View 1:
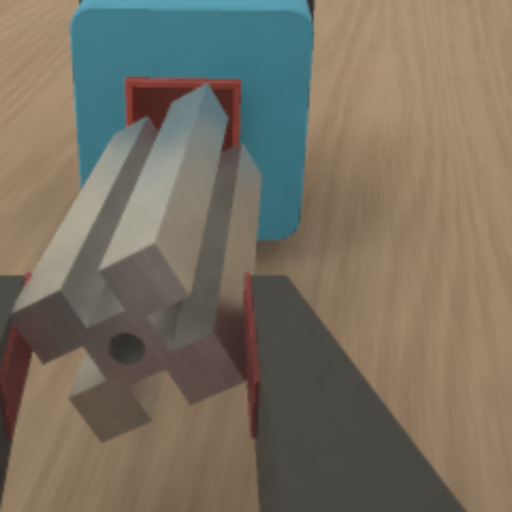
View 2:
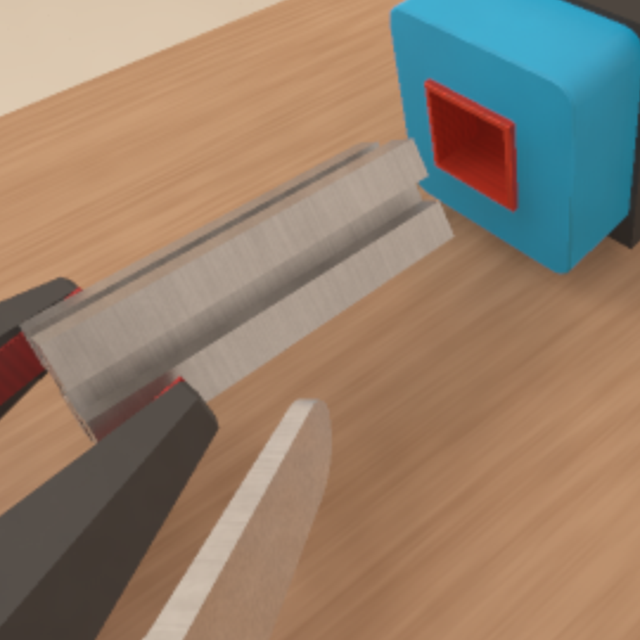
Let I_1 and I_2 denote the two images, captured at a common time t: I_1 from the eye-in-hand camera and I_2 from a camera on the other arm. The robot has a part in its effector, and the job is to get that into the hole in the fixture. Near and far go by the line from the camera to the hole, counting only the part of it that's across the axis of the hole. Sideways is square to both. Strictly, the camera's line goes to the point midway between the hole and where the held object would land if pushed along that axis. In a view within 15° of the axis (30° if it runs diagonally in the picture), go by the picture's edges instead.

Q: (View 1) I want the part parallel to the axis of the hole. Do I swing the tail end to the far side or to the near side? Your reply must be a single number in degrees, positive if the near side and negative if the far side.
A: -4

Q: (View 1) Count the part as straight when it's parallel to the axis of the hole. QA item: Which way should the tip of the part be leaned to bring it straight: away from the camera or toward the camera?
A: The tip should be leaned 4° toward the camera.

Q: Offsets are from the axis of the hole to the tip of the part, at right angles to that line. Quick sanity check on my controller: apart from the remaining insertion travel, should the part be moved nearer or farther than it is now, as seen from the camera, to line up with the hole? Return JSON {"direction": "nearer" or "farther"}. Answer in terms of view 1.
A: {"direction": "farther"}

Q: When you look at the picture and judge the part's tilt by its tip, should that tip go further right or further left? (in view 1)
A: The tip should go further left.

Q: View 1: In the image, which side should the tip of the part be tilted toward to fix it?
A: Left

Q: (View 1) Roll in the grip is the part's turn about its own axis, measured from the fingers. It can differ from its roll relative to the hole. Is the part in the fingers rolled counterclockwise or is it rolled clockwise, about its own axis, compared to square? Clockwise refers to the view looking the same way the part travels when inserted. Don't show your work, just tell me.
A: Counterclockwise

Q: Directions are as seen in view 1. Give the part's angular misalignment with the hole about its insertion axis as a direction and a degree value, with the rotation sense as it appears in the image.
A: anticlockwise 31 deg
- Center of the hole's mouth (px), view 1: [182, 135]
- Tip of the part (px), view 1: [188, 154]
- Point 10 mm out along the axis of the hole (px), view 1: [180, 148]
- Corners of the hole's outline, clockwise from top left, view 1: [131, 86], [233, 88], [231, 180], [134, 178]
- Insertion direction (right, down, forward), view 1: [0.05, -0.48, 0.88]
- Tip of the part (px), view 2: [404, 188]
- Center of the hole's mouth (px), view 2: [468, 148]
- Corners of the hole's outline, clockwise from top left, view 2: [428, 90], [503, 130], [507, 204], [438, 163]
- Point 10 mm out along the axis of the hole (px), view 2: [446, 165]
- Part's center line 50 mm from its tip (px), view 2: [253, 278]
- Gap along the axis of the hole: 29.7 mm
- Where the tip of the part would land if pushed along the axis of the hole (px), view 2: [474, 135]
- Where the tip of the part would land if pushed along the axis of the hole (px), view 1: [193, 114]
